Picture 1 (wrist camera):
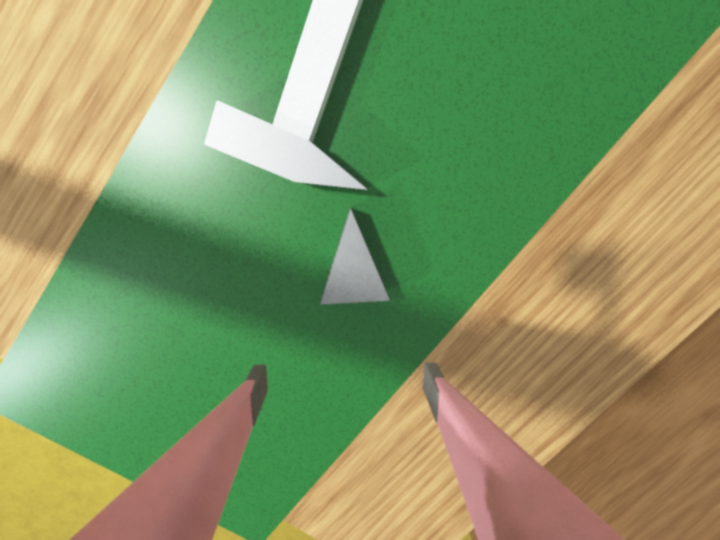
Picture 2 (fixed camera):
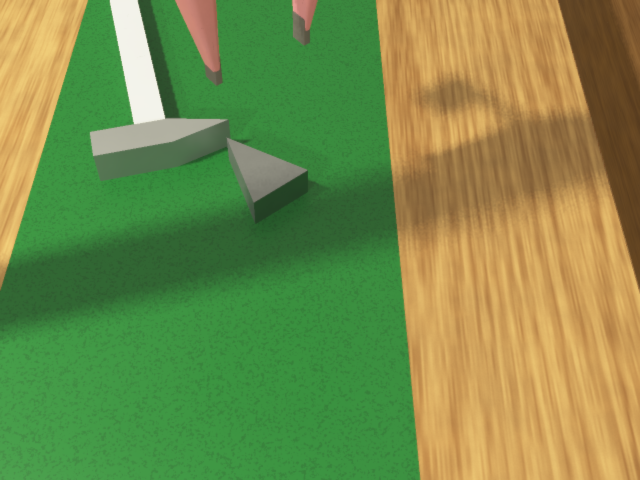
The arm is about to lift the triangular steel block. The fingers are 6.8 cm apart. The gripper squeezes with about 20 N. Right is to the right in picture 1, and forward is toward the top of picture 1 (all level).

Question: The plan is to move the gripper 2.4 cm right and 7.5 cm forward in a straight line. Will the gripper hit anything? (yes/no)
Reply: no
